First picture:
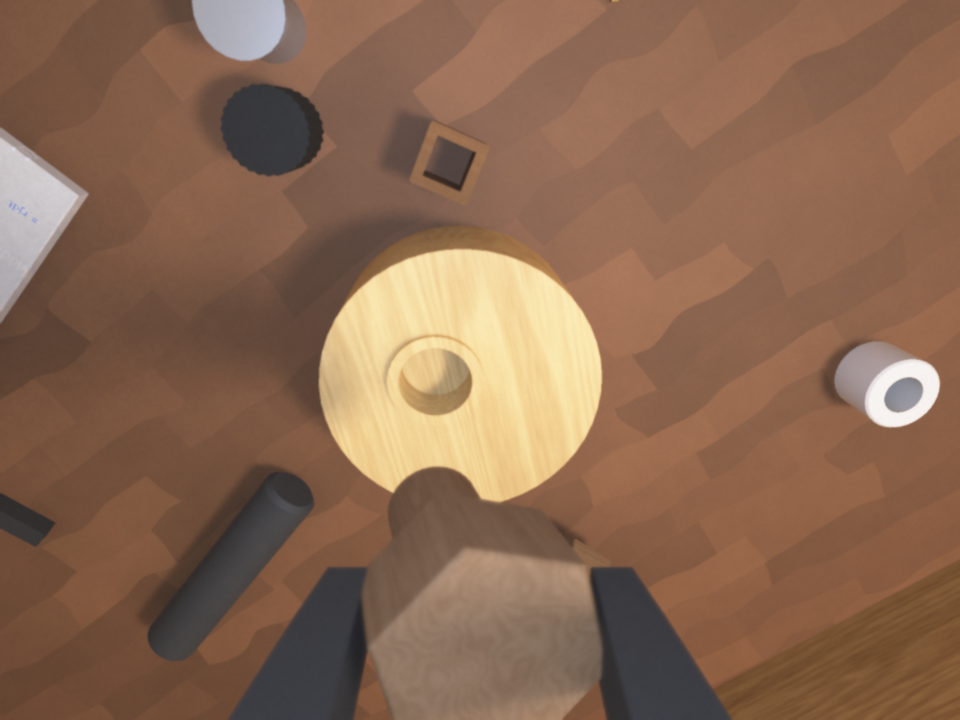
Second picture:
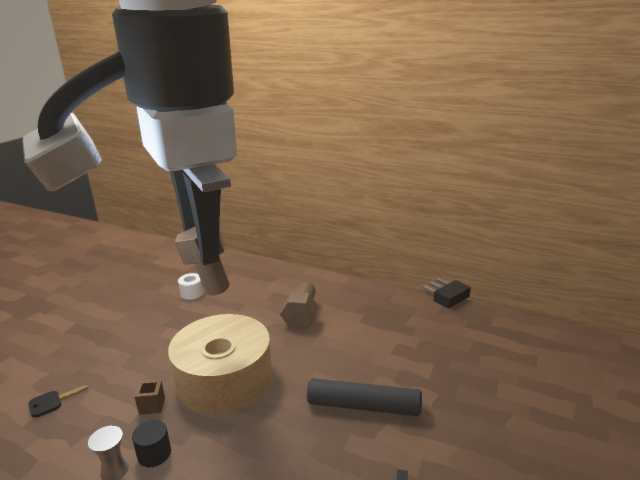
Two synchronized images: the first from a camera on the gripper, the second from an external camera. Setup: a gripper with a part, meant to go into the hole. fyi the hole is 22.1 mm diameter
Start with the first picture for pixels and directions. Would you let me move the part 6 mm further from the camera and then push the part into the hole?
No. That move goes the wrong way. Tilt the part's rear end 11 degrees to the left and 10 degrees further from the camera, pivoting on its tip. Shift the part 6 mm nearer to the camera. Then guide it straight in.
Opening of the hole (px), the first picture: (435, 382)
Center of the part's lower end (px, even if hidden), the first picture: (432, 506)
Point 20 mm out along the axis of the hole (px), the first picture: (434, 412)
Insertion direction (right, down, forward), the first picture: [-0.05, -0.37, 0.93]
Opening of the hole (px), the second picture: (218, 346)
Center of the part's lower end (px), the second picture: (218, 290)
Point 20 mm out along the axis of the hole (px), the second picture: (215, 326)
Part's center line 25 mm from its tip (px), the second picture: (207, 263)
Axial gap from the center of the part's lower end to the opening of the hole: 53 mm
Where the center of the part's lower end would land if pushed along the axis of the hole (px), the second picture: (225, 344)
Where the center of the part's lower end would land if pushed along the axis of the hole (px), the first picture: (435, 401)
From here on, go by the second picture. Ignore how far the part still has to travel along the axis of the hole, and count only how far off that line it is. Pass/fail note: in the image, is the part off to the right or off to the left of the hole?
Off to the right
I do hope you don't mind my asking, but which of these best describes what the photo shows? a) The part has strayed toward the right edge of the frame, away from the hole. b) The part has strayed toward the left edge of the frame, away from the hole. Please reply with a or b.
a
